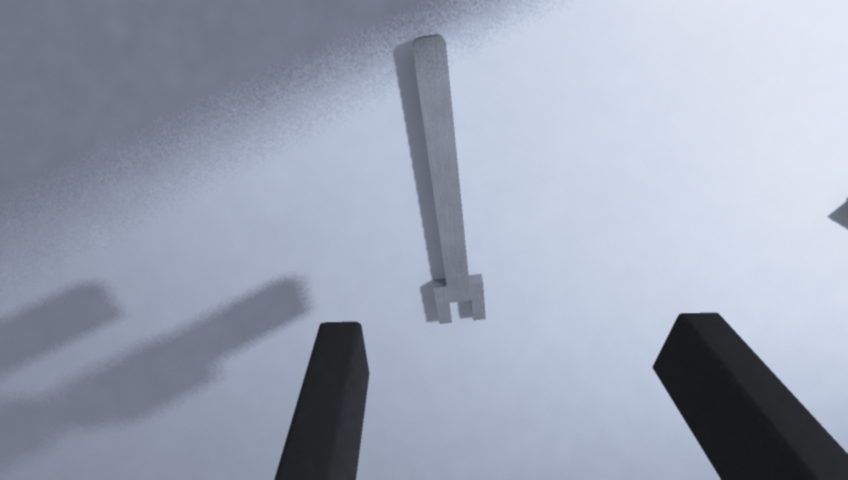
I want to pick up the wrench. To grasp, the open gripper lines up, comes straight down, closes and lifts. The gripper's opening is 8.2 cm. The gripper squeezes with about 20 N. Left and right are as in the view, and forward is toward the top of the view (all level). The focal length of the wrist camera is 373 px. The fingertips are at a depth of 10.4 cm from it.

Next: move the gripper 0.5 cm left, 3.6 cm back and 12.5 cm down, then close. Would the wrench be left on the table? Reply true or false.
false

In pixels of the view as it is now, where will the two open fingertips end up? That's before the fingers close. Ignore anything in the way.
(387, 223) and (522, 219)

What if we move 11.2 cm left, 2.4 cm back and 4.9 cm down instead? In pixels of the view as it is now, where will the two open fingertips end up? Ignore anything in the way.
(119, 294) and (313, 289)
